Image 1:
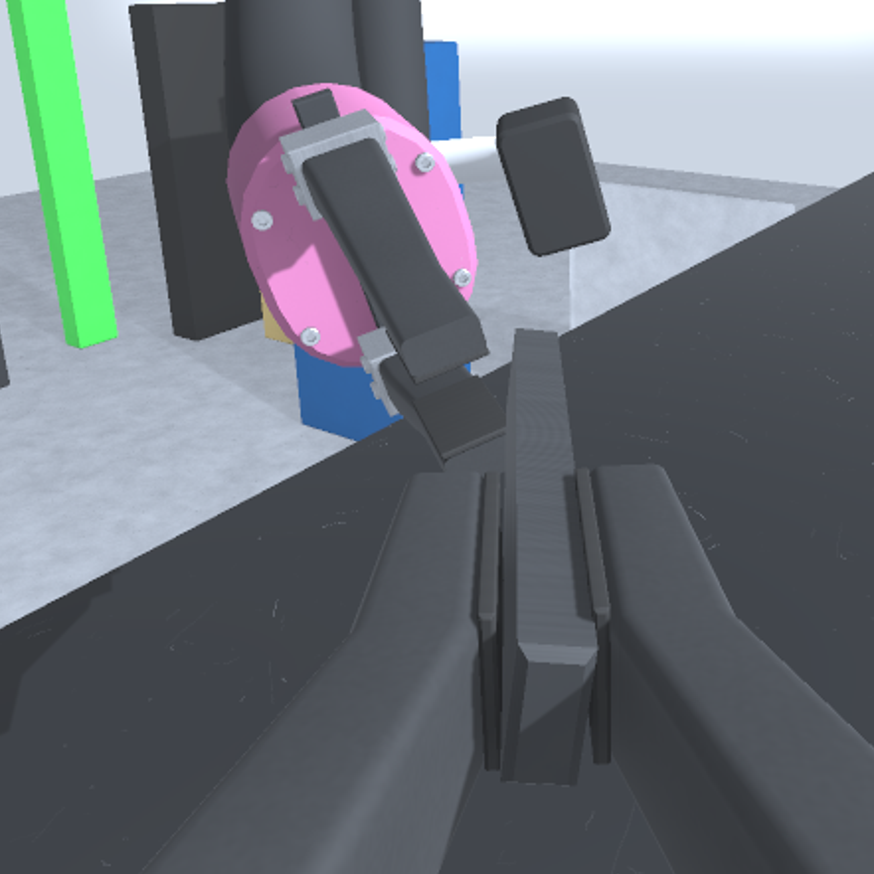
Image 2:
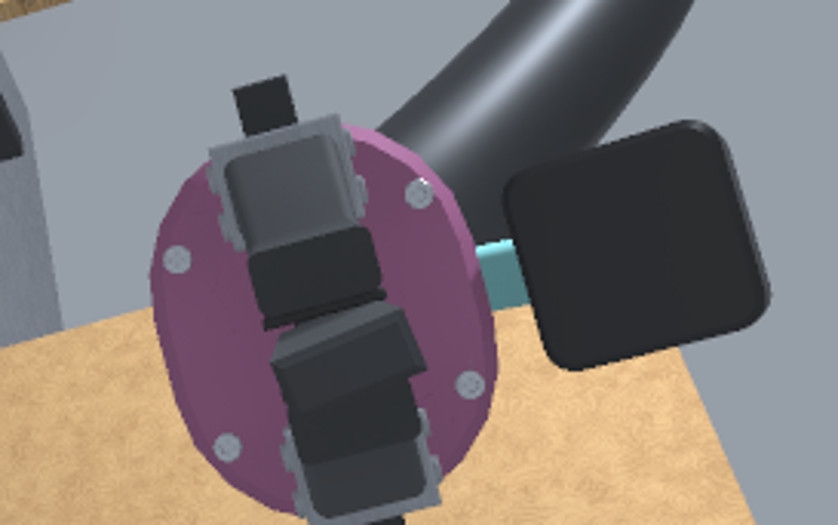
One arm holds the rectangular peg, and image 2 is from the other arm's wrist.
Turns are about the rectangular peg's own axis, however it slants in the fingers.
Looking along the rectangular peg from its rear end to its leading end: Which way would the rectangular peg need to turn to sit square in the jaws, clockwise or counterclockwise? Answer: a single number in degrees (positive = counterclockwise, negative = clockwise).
8
